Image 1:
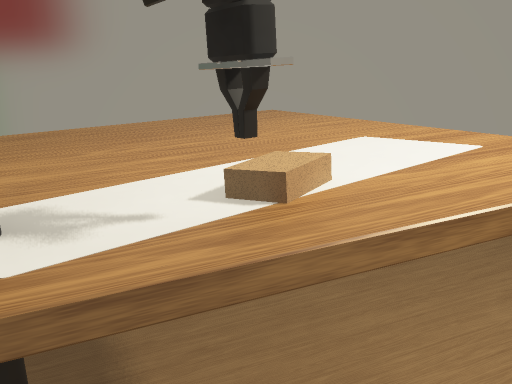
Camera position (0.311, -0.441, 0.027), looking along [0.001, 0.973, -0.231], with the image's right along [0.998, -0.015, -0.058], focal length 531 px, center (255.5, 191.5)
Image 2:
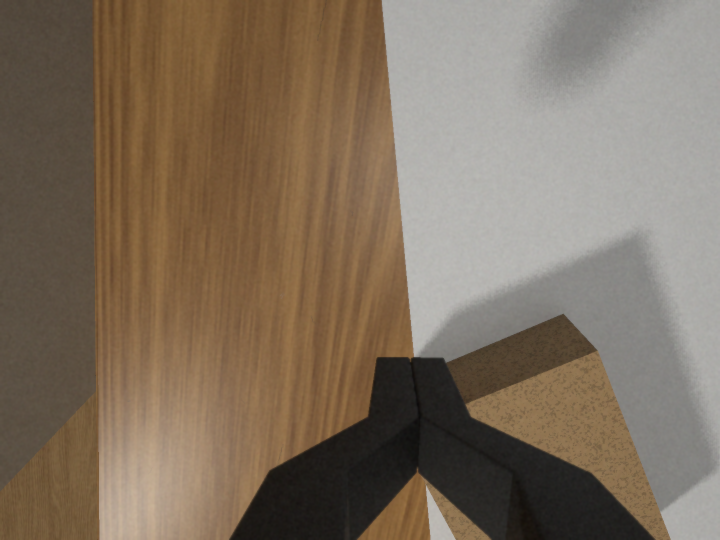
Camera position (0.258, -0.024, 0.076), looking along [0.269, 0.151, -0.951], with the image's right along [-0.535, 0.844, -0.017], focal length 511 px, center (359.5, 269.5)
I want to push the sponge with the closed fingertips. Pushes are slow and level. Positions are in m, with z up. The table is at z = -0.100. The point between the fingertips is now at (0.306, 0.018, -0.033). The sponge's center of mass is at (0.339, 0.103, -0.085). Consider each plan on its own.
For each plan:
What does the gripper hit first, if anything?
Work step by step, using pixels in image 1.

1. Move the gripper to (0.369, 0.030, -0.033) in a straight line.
Path of the gripper's tip: (246, 137) to (317, 131)
Height above the table: 0.067 m to 0.067 m
Nothing is in the way.
Answer: Nothing

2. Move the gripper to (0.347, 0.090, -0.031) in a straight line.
Path of the gripper's tip: (246, 137) to (286, 123)
Height above the table: 0.067 m to 0.069 m
Nothing is in the way.
Answer: Nothing
